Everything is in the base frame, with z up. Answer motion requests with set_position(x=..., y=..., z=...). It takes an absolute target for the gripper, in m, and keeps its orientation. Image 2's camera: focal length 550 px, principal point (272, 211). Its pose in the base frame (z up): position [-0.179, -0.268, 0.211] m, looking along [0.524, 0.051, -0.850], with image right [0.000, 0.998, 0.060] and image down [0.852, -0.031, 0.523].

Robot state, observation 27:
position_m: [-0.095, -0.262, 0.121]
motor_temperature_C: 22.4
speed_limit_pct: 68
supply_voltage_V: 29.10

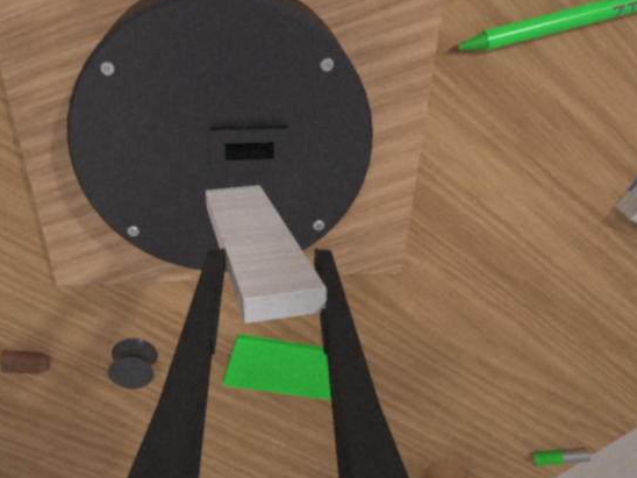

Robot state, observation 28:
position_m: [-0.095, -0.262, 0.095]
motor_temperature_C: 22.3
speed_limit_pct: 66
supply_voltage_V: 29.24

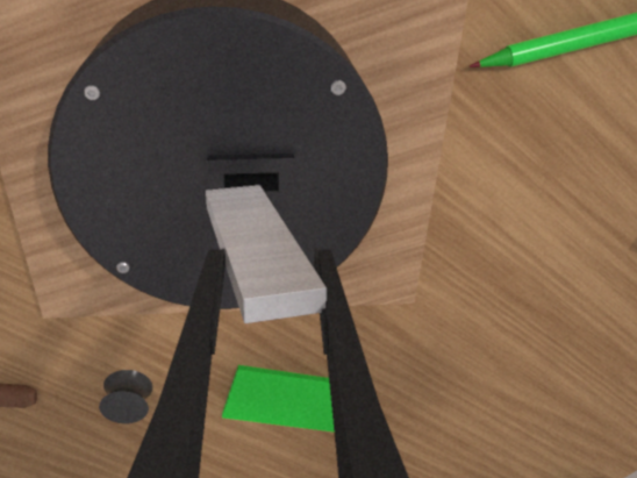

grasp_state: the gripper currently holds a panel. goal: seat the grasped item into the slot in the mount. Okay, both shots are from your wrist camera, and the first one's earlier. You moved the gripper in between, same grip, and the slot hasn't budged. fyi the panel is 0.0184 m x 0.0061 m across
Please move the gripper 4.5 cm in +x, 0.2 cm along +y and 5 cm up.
set_position(x=-0.050, y=-0.260, z=0.145)
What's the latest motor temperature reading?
22.3 C
